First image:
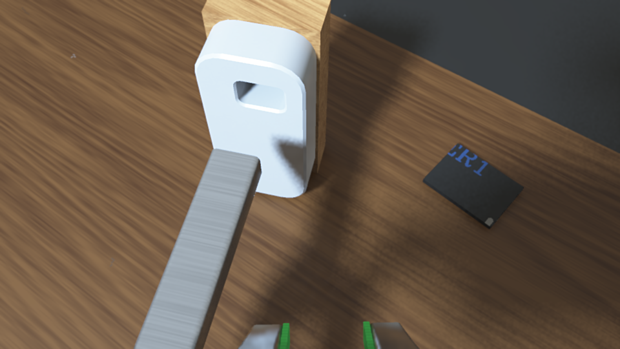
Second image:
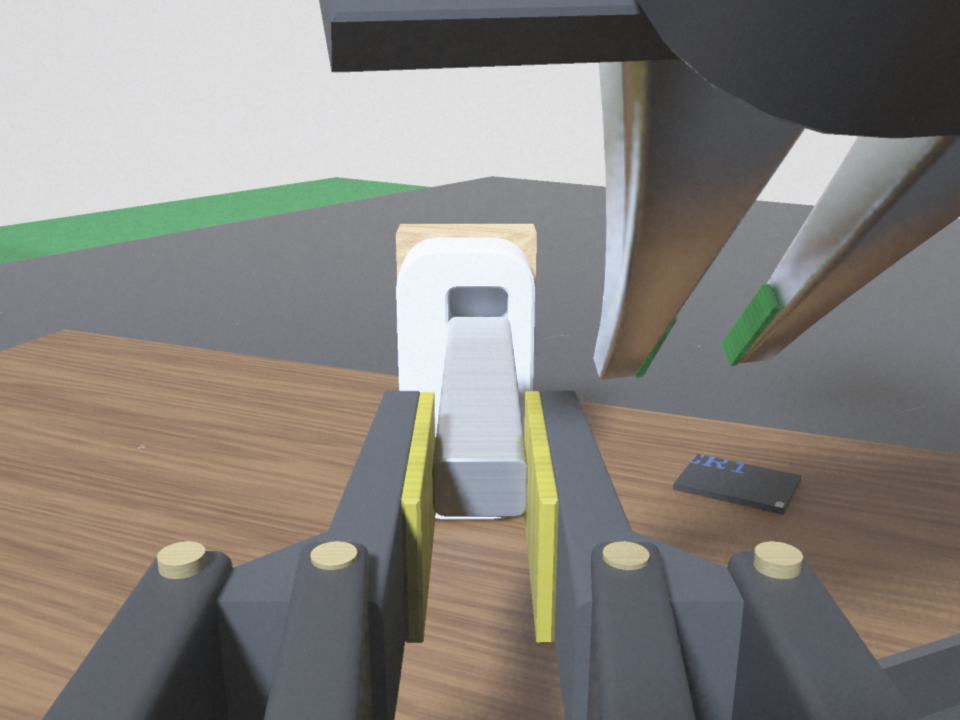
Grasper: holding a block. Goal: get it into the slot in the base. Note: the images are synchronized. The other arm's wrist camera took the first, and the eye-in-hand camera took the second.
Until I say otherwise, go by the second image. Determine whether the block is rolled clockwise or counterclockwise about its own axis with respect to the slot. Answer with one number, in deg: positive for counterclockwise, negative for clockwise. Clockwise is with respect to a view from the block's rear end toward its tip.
0
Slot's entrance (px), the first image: (260, 97)
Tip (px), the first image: (237, 161)
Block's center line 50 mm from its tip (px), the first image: (176, 329)
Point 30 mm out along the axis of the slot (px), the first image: (230, 177)
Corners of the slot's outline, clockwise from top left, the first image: (234, 81), (283, 90), (284, 113), (238, 104)
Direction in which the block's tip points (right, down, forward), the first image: [0.23, -0.82, 0.52]
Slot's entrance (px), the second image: (478, 309)
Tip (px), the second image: (479, 337)
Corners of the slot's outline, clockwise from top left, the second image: (447, 288), (508, 288), (508, 330), (447, 330)
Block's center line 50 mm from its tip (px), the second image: (479, 421)
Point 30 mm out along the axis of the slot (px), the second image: (478, 345)
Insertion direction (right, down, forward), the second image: [0.00, -0.32, 0.95]
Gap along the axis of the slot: 24 mm
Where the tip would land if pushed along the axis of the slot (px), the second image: (479, 308)
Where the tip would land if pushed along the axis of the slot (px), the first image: (261, 97)
